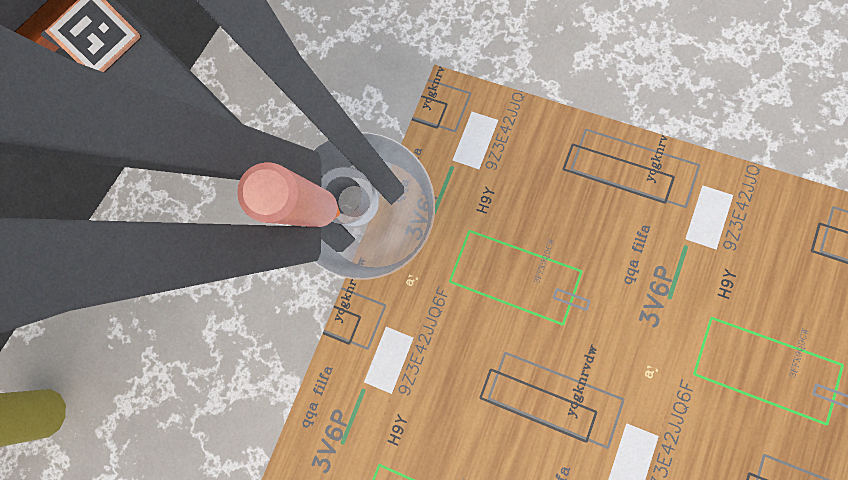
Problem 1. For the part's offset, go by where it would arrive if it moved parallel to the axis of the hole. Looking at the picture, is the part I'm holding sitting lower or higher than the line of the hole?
lower

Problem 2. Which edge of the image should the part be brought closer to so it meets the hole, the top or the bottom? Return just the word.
top

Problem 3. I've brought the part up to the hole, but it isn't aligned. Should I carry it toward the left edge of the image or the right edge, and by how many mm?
The right edge, 1.0 mm

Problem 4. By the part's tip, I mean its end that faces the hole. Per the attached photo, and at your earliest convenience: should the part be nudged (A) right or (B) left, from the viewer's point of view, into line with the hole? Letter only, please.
A

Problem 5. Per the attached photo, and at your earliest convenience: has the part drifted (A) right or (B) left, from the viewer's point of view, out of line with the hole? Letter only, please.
B
